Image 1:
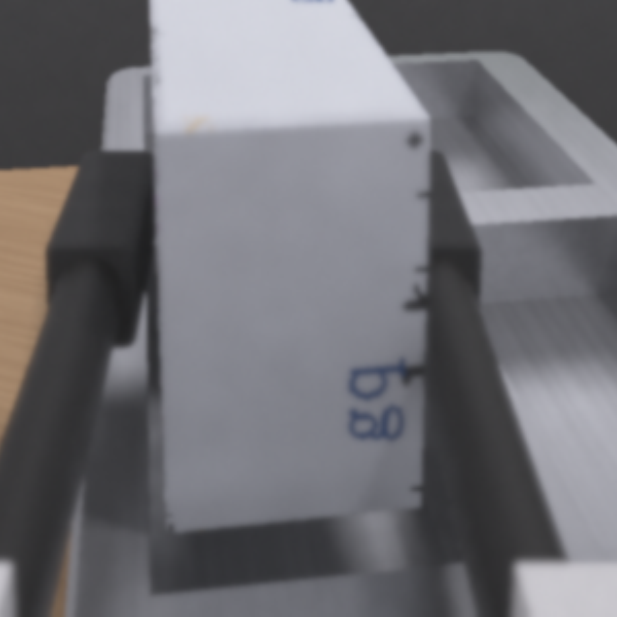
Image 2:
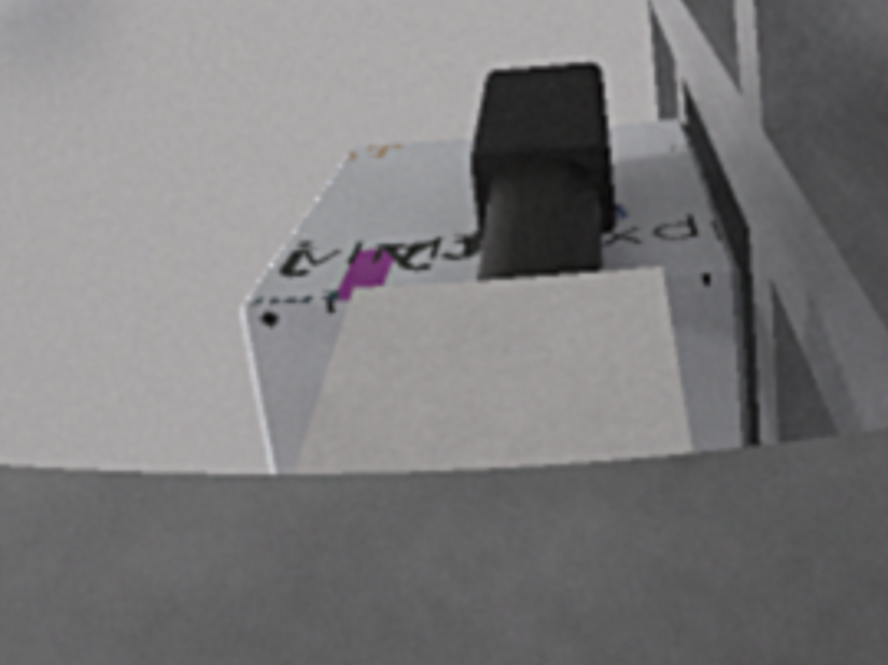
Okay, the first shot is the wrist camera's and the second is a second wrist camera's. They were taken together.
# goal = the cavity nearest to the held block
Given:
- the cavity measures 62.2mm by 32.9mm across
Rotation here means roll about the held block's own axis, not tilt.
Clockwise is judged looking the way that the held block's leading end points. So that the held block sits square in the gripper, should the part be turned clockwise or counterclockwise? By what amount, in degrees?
6.9° clockwise
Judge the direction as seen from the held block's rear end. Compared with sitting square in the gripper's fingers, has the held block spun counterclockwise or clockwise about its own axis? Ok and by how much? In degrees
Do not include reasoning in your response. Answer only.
6.9° counterclockwise
